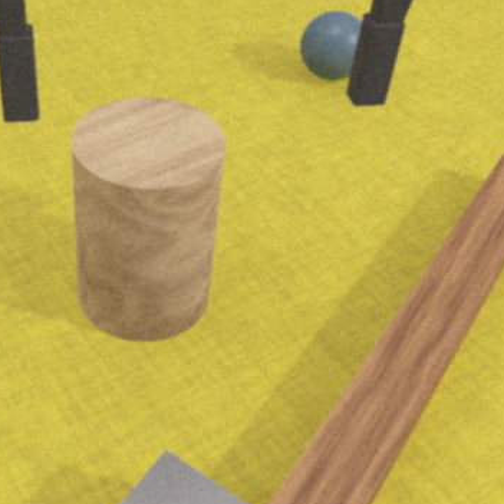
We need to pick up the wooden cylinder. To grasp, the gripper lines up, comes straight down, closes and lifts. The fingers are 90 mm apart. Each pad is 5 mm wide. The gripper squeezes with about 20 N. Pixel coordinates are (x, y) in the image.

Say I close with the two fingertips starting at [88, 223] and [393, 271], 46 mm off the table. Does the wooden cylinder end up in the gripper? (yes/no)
no
